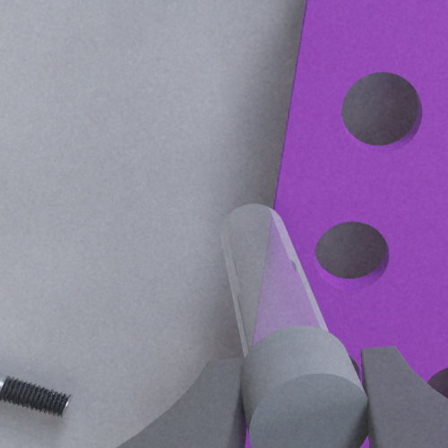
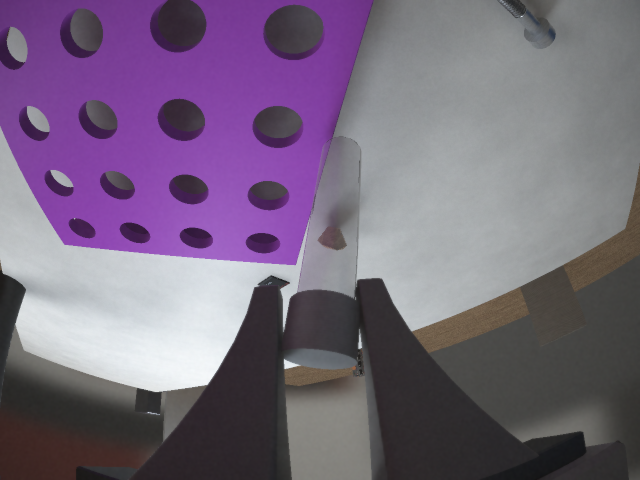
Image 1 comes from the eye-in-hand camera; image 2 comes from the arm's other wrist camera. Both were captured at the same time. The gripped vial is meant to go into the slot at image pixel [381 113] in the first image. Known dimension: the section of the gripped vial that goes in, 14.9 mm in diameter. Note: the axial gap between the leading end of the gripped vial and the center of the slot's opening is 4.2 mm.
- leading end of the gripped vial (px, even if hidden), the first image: (252, 232)
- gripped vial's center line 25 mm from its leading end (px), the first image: (266, 276)
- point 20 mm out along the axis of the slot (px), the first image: (390, 135)
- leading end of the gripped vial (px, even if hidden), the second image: (341, 151)
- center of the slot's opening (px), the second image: (268, 196)
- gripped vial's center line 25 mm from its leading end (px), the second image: (337, 198)
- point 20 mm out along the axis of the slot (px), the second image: (266, 231)
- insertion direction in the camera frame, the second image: [-0.06, -0.80, 0.60]
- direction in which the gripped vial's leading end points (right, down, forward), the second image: [0.12, -0.79, 0.60]
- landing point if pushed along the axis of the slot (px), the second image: (340, 144)
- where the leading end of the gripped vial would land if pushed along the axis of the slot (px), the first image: (254, 225)
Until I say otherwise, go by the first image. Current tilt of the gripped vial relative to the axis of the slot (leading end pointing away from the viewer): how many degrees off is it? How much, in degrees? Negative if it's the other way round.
-0.3
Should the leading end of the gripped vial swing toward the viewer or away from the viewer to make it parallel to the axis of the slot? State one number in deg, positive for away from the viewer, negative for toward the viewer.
0.3
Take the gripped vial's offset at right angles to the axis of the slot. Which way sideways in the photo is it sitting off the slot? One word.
left
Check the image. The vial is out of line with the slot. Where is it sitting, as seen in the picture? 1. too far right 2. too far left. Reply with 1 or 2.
2
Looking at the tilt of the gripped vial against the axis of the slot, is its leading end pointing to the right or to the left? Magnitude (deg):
10.2 degrees left
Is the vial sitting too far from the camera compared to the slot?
Yes
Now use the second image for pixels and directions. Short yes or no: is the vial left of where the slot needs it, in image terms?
No
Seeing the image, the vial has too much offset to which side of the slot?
The right
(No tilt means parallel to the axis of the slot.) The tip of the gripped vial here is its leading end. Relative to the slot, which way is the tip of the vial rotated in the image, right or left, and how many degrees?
Right, 10.2 degrees
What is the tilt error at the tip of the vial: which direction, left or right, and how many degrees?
Right, 10.2°
